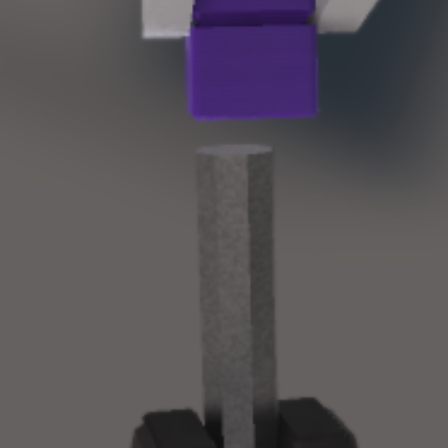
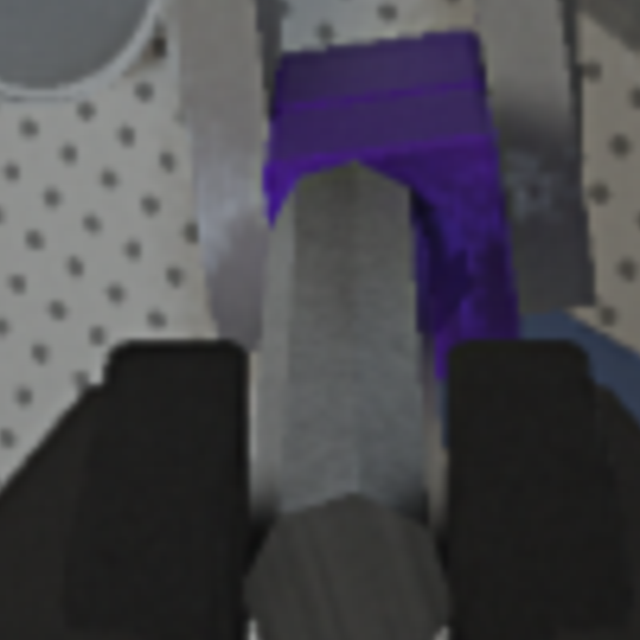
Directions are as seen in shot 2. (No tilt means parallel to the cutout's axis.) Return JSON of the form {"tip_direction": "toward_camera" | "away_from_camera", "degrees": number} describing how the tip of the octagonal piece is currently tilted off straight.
{"tip_direction": "toward_camera", "degrees": 3}

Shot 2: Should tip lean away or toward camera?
away

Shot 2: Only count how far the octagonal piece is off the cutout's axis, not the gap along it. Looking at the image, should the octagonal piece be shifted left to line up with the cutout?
No

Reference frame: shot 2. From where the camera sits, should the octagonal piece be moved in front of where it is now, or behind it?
behind
